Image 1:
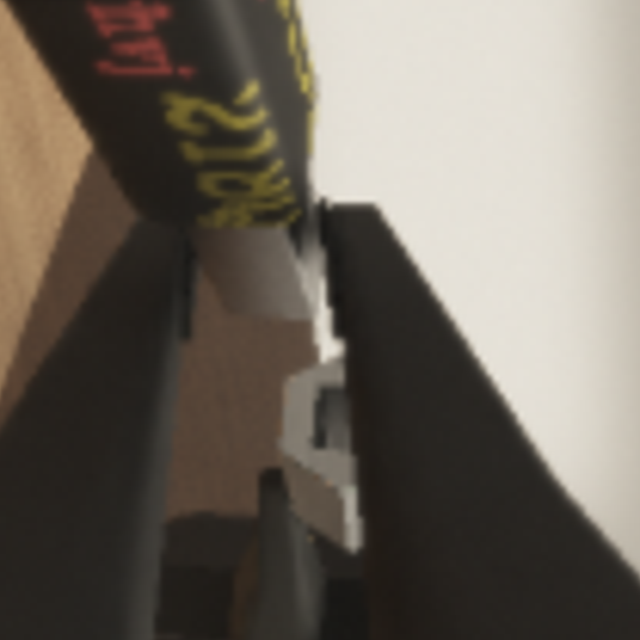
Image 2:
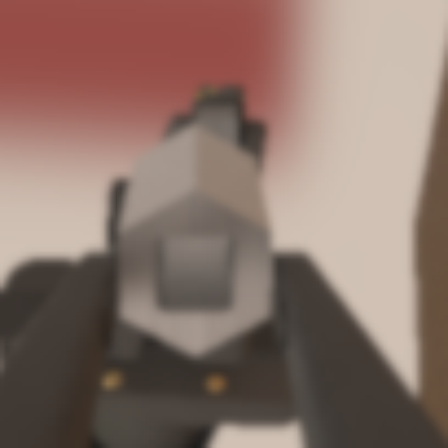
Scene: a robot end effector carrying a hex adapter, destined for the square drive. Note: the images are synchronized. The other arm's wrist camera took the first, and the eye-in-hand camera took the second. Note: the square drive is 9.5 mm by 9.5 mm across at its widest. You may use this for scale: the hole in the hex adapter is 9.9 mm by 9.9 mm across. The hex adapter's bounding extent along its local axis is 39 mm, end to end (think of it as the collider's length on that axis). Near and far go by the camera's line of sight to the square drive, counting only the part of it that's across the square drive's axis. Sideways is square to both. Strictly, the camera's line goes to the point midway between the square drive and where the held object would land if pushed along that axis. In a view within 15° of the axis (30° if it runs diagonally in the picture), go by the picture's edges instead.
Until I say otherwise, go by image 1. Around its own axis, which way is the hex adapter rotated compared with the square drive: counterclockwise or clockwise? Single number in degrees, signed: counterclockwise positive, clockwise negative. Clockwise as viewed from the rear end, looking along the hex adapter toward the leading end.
-1
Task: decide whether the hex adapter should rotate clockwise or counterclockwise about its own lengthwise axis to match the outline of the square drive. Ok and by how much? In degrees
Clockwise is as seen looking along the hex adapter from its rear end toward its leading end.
Counterclockwise, 1°
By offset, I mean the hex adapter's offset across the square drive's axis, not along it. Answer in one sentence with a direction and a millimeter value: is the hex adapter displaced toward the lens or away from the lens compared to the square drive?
It is displaced 1.3 mm toward the lens.
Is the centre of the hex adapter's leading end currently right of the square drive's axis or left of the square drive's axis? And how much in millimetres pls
Right, 1.5 mm
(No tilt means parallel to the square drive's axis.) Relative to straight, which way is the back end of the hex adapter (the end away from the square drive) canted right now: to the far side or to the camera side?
Camera side
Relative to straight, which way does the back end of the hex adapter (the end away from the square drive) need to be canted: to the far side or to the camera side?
Far side
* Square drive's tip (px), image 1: (276, 271)
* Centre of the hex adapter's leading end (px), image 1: (348, 418)
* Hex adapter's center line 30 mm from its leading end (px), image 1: (353, 473)
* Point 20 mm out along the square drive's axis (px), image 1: (298, 324)
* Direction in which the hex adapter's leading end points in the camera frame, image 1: [-0.08, -0.42, -0.90]
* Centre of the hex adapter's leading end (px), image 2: (195, 192)
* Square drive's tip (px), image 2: (215, 139)
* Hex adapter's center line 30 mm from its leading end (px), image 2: (195, 251)
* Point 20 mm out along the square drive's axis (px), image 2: (213, 150)
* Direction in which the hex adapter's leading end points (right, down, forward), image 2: [0.00, -0.33, 0.94]
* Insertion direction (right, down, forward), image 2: [0.04, -0.23, 0.97]
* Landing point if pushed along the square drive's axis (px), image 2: (207, 141)
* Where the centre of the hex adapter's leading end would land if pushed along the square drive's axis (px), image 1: (295, 277)
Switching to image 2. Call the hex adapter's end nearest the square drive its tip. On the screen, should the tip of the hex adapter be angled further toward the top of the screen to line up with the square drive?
No
